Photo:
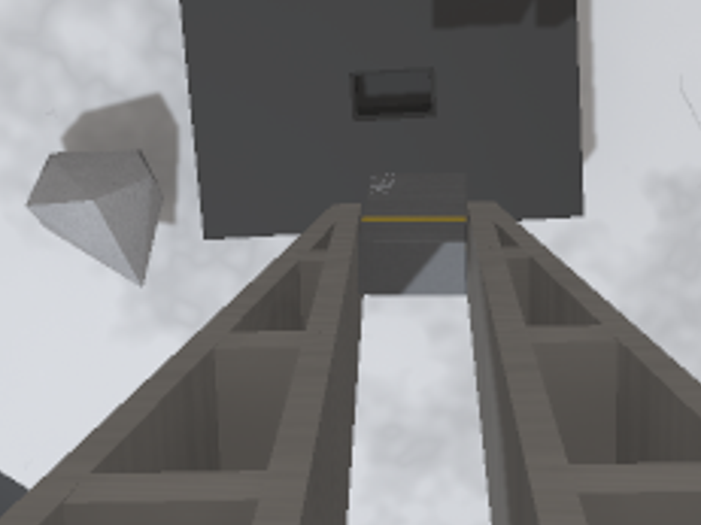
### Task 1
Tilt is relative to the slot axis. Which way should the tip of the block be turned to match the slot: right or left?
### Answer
Left

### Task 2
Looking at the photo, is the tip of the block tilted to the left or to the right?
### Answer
To the right.

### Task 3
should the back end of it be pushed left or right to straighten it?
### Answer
right

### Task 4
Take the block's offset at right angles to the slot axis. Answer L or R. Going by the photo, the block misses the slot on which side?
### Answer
R

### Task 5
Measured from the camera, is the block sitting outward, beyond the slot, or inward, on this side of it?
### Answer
Outward

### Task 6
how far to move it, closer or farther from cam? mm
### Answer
closer, 3.4 mm

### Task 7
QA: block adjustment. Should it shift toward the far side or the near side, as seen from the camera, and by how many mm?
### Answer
Near side, 3.4 mm
